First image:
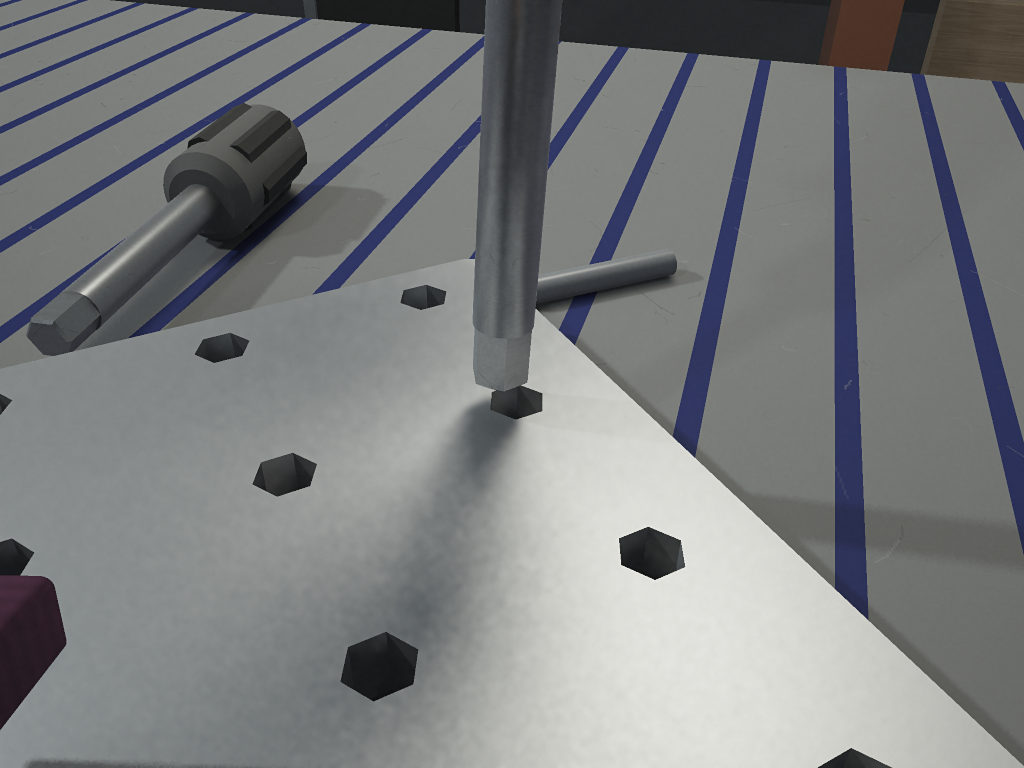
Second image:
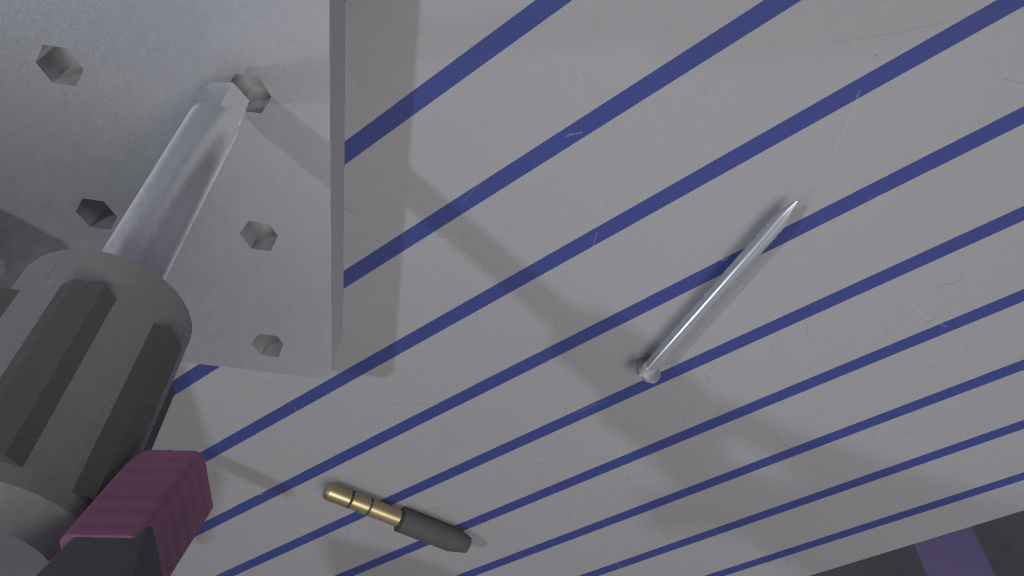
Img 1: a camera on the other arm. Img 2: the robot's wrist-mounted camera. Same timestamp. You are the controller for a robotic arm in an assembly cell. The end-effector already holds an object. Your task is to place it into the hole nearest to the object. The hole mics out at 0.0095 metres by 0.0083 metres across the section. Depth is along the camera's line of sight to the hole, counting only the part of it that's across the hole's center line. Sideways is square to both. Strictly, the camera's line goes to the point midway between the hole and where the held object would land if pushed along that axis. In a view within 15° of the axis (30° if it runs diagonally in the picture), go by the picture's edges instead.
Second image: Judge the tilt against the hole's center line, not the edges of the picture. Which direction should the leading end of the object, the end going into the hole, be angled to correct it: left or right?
right

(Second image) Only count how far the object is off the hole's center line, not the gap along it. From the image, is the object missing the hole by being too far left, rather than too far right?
Yes

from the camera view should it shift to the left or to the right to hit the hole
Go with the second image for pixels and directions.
to the right

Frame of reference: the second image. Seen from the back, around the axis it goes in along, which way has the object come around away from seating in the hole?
Counterclockwise
